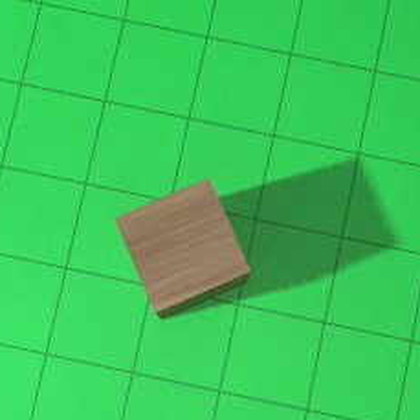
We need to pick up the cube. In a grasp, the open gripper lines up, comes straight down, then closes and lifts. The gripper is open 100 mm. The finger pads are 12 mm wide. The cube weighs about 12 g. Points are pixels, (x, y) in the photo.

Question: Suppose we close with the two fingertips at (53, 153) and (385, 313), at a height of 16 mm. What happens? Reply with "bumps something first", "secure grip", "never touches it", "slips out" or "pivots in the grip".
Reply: slips out
